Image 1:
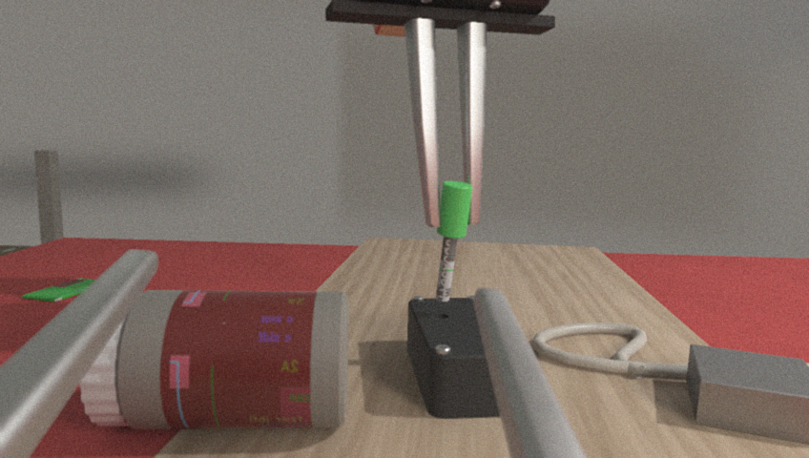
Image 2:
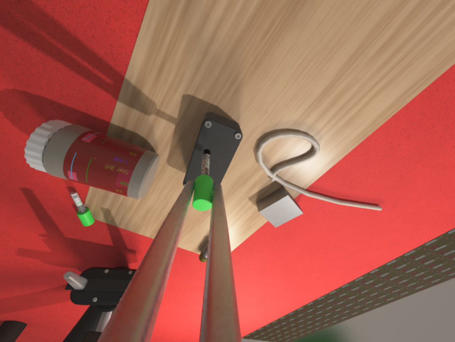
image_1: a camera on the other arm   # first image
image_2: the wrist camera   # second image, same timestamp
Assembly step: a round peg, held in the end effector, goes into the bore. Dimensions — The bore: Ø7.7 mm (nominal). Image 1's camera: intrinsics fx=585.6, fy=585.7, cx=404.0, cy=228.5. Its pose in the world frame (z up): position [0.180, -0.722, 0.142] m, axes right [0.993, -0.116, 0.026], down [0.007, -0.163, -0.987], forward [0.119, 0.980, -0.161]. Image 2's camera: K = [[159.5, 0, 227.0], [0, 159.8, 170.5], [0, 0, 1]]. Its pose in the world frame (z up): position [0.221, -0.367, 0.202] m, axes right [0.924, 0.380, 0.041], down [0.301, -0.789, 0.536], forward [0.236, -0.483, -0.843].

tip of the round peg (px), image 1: (442, 298)
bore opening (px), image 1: (441, 316)
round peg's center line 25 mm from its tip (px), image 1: (448, 252)
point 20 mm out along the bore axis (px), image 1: (442, 277)
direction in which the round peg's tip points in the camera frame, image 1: [-0.11, 0.95, 0.28]
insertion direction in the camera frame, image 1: [-0.03, 0.99, 0.16]
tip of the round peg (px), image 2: (206, 156)
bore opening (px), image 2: (206, 152)
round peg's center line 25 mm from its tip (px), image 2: (204, 173)
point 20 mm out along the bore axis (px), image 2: (205, 161)
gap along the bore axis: 9.1 mm
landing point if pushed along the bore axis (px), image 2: (206, 152)
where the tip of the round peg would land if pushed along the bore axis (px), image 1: (441, 316)
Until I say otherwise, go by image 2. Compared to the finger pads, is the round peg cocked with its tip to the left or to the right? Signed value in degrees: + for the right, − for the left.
-3.5
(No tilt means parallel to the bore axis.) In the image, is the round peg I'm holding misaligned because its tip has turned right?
No
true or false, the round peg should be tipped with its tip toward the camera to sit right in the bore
false
